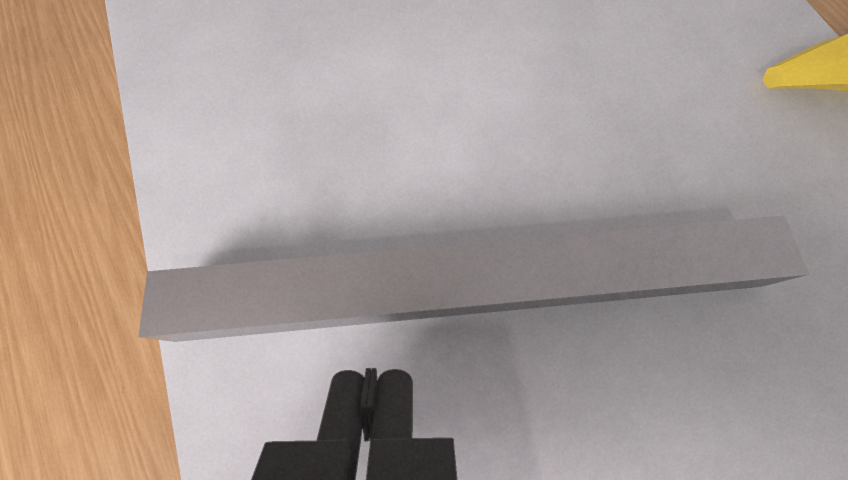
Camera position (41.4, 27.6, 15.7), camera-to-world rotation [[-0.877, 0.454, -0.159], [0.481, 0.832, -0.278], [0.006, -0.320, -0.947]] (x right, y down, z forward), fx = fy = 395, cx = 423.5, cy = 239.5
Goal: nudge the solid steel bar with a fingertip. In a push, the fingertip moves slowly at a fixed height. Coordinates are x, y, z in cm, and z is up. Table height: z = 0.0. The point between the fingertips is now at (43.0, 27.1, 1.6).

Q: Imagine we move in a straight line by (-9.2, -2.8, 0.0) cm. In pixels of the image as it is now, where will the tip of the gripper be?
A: (551, 196)

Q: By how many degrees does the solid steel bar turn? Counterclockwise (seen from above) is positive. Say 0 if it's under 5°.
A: 0

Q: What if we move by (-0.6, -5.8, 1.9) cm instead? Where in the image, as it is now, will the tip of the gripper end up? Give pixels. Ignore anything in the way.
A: (304, 214)

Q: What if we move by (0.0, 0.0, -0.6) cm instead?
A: (374, 384)

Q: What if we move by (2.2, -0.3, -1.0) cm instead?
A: (316, 406)
